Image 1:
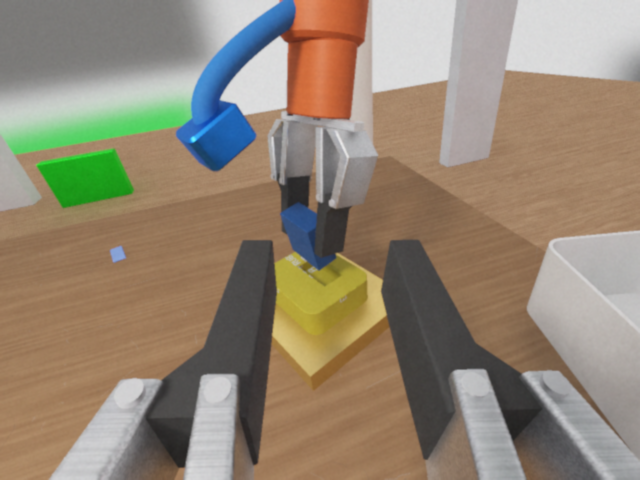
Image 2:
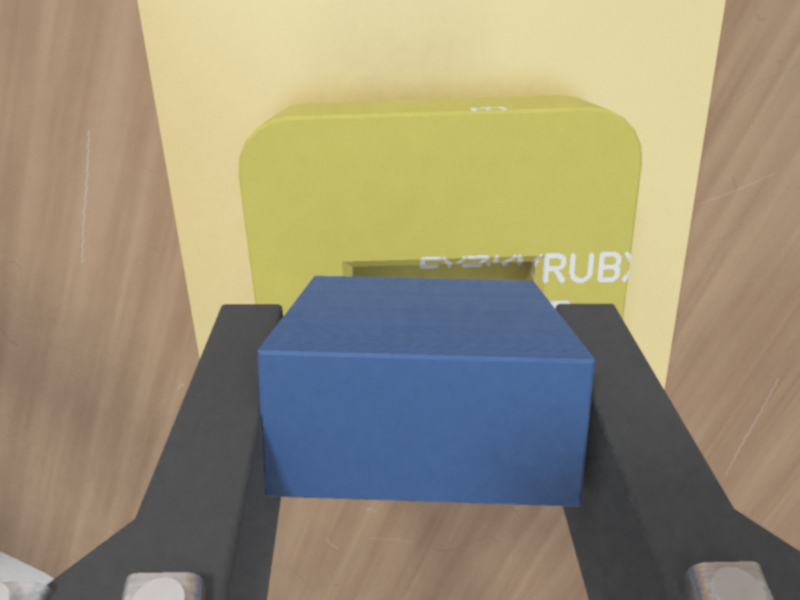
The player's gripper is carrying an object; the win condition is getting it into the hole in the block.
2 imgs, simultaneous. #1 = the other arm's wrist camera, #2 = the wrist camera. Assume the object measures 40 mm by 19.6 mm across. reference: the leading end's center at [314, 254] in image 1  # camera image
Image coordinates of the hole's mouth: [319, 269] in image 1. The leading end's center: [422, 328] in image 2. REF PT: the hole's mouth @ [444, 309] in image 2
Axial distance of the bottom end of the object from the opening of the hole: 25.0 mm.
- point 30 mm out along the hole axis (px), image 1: [315, 243]
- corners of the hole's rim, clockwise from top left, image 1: [298, 265], [314, 255], [342, 273], [325, 284]
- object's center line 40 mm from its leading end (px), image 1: [303, 218]
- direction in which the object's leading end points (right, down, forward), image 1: [0.20, 0.74, 0.64]
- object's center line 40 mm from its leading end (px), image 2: [422, 422]
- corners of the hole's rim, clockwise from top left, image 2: [351, 269], [537, 264], [532, 347], [356, 352]
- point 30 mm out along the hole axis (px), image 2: [455, 376]
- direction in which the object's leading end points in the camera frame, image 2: [0.03, -0.25, 0.97]
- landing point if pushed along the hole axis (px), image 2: [417, 280]
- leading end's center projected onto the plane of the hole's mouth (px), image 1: [317, 275]

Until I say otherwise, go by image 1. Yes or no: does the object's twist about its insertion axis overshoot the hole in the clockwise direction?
Yes

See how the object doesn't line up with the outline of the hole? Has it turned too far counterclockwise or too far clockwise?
clockwise

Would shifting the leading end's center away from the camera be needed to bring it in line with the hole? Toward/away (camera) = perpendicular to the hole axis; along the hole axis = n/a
yes

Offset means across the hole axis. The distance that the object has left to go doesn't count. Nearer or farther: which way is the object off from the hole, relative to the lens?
Nearer

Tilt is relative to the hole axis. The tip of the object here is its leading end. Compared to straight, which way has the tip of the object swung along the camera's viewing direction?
Away from the camera

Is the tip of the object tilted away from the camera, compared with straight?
Yes

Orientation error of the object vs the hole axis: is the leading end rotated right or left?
right

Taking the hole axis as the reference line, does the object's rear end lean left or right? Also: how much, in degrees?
left, 6 degrees
